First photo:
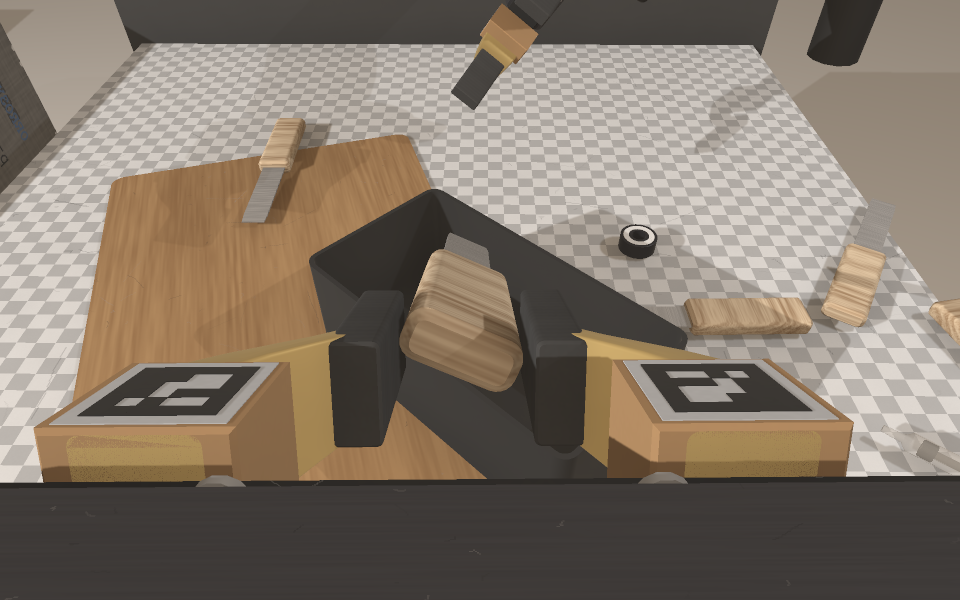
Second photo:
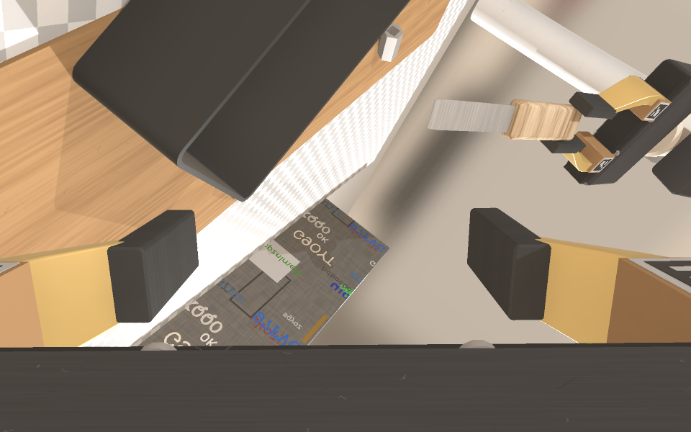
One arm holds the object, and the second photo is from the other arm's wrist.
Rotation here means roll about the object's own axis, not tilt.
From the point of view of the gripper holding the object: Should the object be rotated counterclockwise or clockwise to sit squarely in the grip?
counterclockwise
